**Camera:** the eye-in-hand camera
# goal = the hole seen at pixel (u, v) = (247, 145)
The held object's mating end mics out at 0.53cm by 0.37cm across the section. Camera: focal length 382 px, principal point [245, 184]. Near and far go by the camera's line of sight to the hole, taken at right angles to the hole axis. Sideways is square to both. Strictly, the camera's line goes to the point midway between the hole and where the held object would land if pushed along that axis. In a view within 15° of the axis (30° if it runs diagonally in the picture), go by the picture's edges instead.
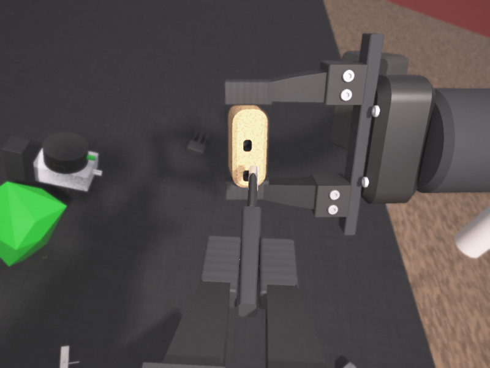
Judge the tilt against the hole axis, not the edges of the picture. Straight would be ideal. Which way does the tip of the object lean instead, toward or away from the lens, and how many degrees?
Toward the lens, 4°
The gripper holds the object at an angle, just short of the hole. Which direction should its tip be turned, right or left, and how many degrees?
Left, 15 degrees
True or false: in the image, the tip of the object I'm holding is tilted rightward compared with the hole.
True
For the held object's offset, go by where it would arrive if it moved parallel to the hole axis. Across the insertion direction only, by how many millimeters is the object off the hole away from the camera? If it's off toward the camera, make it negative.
+5 mm
